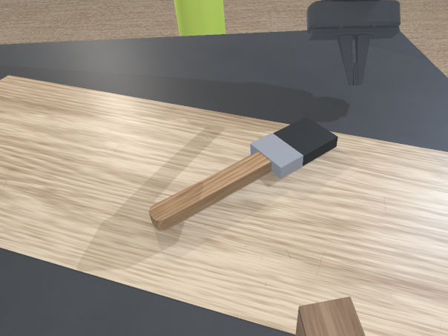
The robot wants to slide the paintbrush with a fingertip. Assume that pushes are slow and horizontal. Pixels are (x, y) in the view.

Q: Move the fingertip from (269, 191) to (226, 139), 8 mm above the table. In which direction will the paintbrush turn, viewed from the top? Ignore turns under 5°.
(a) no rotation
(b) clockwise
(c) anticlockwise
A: b
